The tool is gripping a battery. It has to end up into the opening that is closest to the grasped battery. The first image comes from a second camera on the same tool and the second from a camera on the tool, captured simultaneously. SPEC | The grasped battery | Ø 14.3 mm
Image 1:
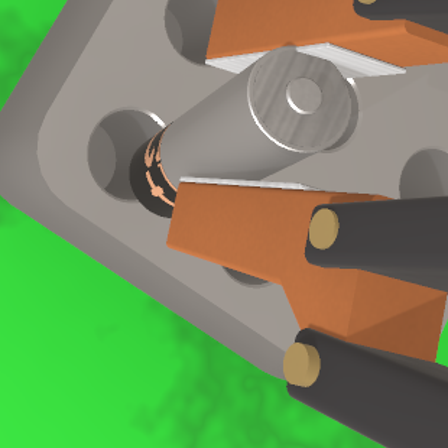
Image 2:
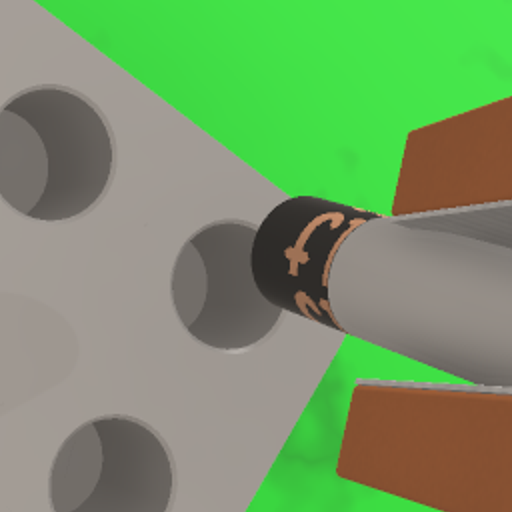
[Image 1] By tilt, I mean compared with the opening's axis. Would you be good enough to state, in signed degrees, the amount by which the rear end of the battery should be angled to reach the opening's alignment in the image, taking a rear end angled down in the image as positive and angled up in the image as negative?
+11°

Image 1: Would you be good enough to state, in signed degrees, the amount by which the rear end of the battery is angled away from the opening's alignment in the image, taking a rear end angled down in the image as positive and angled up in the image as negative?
-11°

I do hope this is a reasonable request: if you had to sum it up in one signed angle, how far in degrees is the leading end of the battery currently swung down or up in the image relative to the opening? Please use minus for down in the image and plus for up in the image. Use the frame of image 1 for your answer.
-11°

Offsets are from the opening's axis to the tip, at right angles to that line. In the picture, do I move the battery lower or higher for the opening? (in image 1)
Move it higher in the picture.

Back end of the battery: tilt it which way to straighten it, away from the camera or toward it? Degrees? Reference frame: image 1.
Away from the camera, 6°

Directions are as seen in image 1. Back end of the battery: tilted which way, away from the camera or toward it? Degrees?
Toward the camera, 6°

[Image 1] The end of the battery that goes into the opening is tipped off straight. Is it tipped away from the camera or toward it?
away

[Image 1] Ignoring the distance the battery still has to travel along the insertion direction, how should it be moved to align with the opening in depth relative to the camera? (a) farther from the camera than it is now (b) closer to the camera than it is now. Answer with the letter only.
a

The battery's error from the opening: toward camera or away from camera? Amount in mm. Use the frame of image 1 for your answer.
Toward camera, 1.2 mm.

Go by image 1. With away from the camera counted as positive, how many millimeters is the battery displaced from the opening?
-1.2 mm
